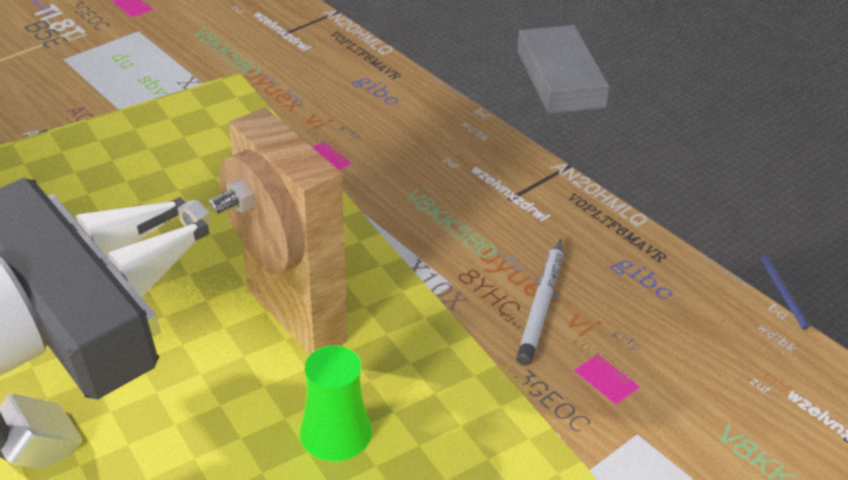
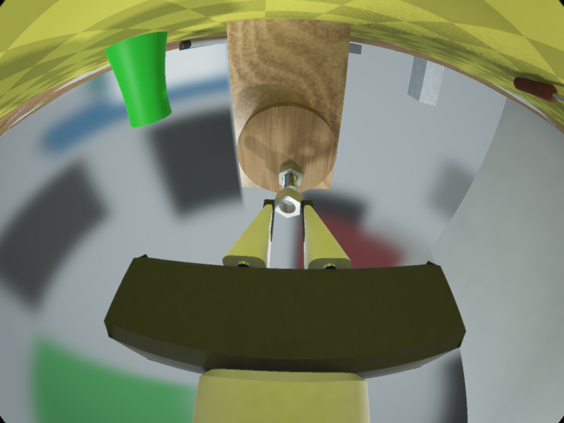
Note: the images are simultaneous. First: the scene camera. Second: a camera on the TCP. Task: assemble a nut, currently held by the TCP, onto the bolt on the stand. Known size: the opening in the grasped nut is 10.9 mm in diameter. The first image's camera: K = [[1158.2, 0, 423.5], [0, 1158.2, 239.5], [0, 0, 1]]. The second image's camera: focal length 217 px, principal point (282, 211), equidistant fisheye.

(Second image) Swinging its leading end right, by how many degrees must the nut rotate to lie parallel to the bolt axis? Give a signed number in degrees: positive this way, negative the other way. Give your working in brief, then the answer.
Leading end at (289, 198)
10 mm back along its center line: (286, 208)
If it were straight, that would be at (289, 209)
The difference has a component of 3.3 px left
At about 1.64 px/mm, that's 3.3 / 1.64 = 2.0 mm
Its rear end leans asin(2.0 / 10) = 12° that way, so its leading end points right
So: -12
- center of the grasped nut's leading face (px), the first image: (200, 212)
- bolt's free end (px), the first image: (211, 208)
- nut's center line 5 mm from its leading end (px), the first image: (193, 217)
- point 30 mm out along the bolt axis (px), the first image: (163, 229)
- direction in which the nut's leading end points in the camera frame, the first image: [0.65, -0.51, 0.57]
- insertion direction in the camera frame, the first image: [0.79, -0.40, 0.47]
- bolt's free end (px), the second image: (290, 191)
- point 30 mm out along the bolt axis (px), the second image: (289, 224)
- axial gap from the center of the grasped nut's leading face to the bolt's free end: 7.2 mm
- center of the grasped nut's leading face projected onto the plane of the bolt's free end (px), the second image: (290, 191)
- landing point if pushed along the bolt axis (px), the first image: (211, 207)
